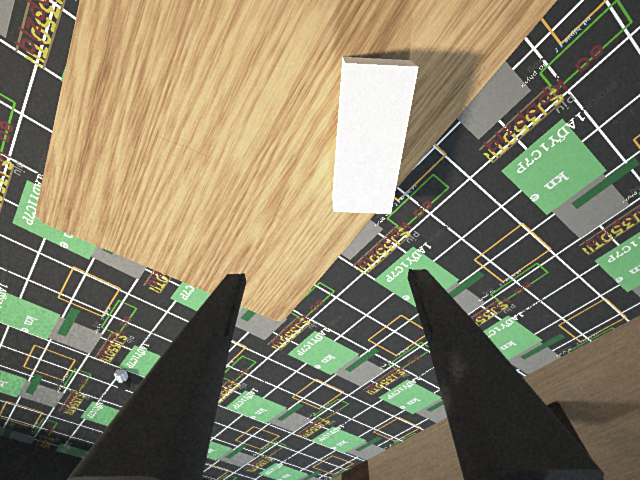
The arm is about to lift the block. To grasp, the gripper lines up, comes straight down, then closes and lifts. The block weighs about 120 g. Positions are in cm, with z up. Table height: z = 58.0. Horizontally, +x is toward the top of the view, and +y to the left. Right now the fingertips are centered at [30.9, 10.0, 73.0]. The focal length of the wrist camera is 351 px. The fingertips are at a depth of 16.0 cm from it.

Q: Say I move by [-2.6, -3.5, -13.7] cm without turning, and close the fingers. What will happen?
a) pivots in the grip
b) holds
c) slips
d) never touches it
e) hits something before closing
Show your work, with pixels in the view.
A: Open fingertips: [321, 190] and [411, 187]
Their height above the table: 1.3 cm
Way in: clear.
The fingers overlap it by 1.4 cm from their tips.
Width at the pads: 4.6 cm
Once gripped, the pads press on it head-on.
Weight: about 120 g
Center of mass: [368, 141], 4.0 cm horizontally from the middle of where it's gripped
The pads can hold that.
Answer: b

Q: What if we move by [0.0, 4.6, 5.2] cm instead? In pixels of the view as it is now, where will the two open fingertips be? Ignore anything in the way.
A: [83, 379] and [302, 375]

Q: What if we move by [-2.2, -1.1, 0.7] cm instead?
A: [271, 320] and [426, 317]

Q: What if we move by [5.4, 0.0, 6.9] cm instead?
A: [157, 302] and [514, 293]

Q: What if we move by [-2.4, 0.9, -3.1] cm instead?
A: [243, 272] and [373, 269]

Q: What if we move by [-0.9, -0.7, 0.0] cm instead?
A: [263, 292] and [420, 288]

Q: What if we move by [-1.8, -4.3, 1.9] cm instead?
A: [339, 336] and [507, 333]

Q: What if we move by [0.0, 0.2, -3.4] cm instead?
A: [252, 235] and [390, 232]
